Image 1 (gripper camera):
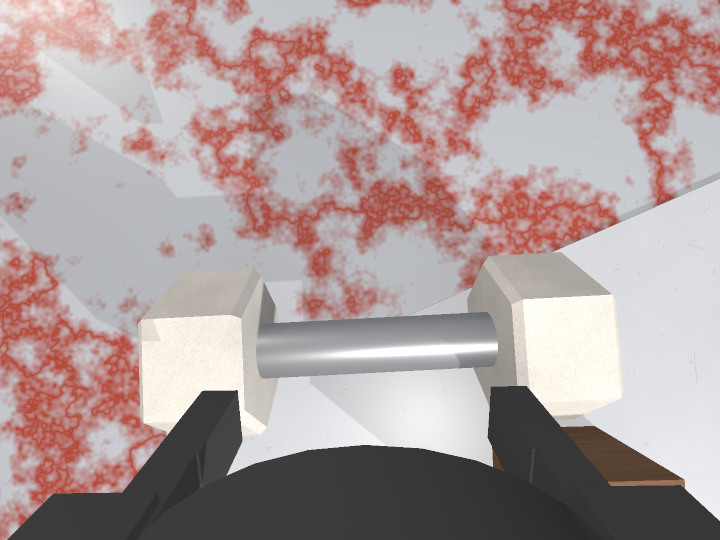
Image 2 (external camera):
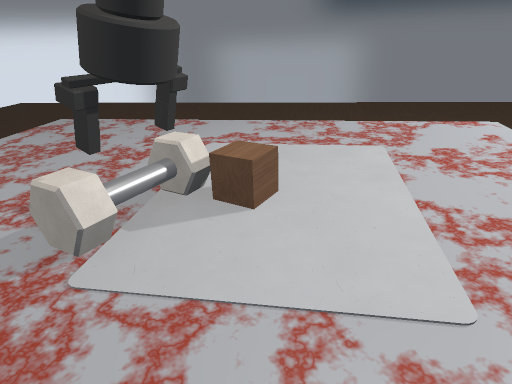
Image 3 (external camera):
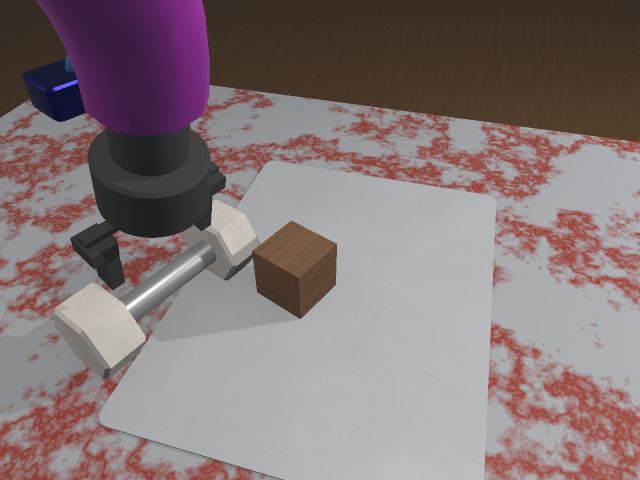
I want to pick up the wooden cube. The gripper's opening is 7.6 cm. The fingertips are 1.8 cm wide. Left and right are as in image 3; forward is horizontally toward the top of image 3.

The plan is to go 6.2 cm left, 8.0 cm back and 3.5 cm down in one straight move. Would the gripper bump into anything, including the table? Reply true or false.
true
